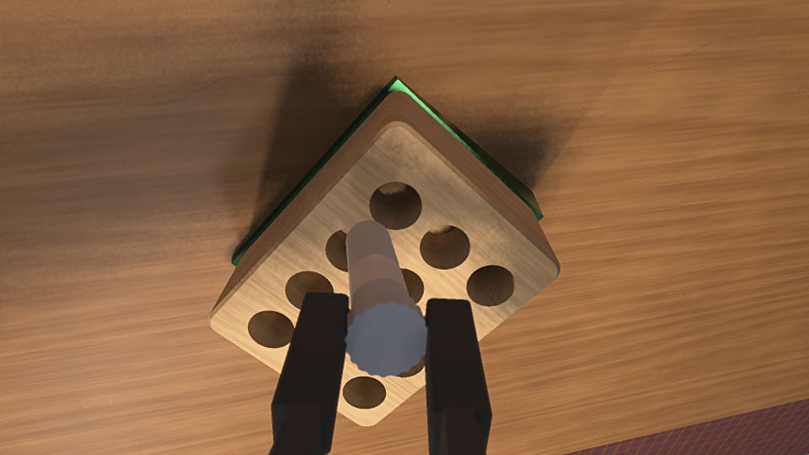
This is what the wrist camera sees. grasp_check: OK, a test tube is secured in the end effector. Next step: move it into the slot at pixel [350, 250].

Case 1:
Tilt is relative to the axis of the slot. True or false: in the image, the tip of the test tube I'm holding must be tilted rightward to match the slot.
True
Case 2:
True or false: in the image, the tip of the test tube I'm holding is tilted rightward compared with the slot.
False
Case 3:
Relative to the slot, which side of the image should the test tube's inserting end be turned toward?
Right
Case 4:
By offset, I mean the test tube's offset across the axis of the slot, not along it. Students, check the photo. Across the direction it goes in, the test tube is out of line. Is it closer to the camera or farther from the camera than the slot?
Closer
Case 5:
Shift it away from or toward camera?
Away
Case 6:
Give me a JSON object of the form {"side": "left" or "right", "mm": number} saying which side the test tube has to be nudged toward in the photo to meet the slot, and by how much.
{"side": "left", "mm": 5}
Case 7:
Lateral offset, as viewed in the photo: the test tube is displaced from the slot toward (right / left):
Right
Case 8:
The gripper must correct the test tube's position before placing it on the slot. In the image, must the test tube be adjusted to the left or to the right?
To the left
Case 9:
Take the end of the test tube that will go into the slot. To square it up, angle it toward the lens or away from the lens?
Toward the lens
